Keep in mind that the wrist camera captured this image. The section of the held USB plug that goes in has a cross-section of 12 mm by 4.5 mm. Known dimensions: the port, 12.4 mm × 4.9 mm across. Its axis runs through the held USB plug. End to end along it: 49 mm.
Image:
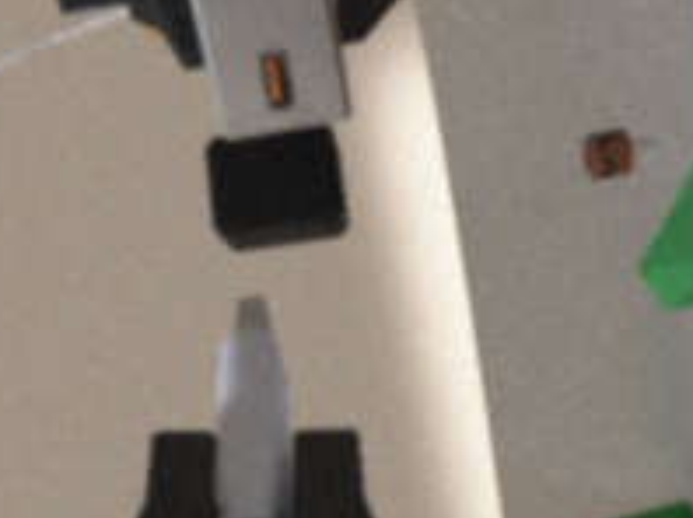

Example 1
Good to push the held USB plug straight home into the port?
No. Shift the held USB plug 3.9 mm to the right and 13.3 mm toward the viewer. Then guide it straight in.

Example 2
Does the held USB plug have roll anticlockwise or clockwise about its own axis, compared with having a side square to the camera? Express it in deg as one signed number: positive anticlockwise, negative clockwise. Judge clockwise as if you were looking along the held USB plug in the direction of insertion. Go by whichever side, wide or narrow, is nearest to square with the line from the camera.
13

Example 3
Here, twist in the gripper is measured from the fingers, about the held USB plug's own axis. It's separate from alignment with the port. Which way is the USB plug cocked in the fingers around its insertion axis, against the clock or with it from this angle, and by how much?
Against the clock, 11°

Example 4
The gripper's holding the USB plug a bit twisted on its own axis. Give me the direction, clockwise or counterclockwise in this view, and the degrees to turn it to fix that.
Clockwise, 11°
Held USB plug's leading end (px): (257, 326)
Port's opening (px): (277, 80)
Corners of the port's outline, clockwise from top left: (260, 55), (283, 51), (294, 105), (271, 109)
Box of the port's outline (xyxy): [260, 51, 294, 109]
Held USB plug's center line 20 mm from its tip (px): (256, 405)
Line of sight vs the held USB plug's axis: 36°
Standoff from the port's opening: 67.7 mm
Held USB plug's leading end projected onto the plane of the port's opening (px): (259, 138)
